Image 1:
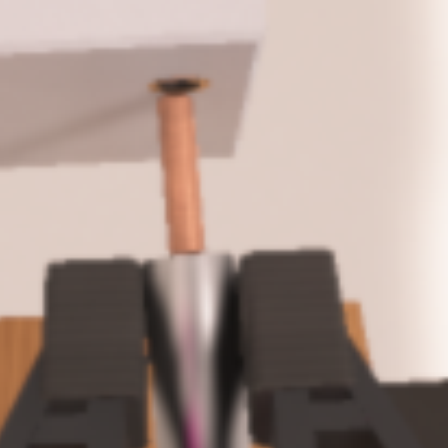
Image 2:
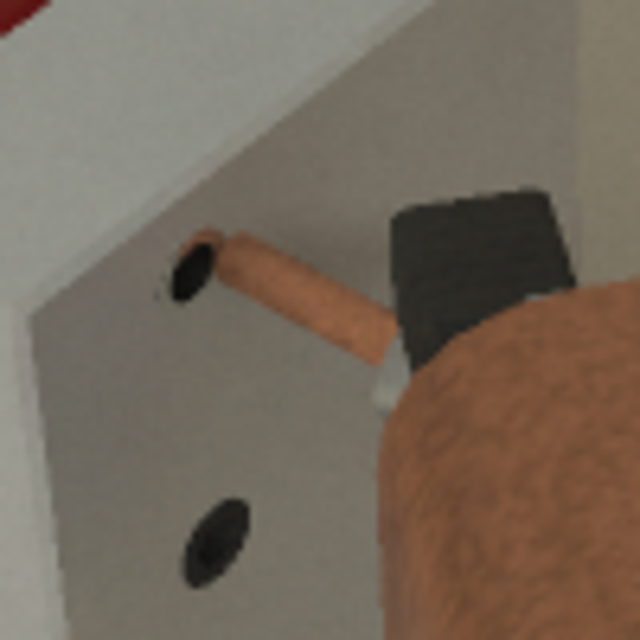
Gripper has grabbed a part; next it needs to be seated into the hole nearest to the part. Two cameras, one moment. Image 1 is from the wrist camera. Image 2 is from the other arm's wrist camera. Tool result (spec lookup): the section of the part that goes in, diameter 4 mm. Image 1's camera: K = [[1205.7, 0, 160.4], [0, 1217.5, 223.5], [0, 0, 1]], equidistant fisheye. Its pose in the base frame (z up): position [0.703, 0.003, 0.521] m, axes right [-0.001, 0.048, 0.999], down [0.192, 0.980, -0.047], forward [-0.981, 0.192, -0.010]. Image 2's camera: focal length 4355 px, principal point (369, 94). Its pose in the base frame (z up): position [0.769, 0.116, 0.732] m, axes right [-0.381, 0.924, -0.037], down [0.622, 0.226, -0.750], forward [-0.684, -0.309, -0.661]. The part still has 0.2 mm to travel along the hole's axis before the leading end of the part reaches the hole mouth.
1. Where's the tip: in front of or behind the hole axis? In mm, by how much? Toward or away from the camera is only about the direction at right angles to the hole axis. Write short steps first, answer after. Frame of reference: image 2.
Image 2: tip at (227, 254), hole at (192, 272)
Image 1: tip at (174, 94), hole at (179, 85)
Let g be the gap along the axis, d the offset away from image 2's camera, and s the offset downward in image 2
s ≈ -2.4 mm
In image 2 it looks 1.5 mm out along the axis: 0.85 g + 0.53 d = 1.5
In image 1 it looks -0.6 mm across the axis (right is positive): -0.81 d - 0.58 s = -0.6
Solving: g = 0.2 mm, d = 2.5 mm
So: behind, 2.5 mm
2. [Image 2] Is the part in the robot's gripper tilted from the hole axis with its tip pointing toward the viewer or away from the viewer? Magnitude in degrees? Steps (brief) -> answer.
If it were straight, the part would be seen about 59° from end-on
It's seen about 57° from end-on
Its rear end leans 59 - 57 = 2° toward the viewer, so its tip points away from the viewer
So: away, 2°
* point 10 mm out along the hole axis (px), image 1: (183, 177)
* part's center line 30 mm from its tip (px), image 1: (197, 371)
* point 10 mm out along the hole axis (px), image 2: (298, 336)
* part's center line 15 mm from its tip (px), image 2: (390, 341)
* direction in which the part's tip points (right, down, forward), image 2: [-0.76, -0.38, 0.53]
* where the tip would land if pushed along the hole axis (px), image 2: (225, 252)
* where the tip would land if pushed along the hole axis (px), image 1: (174, 92)
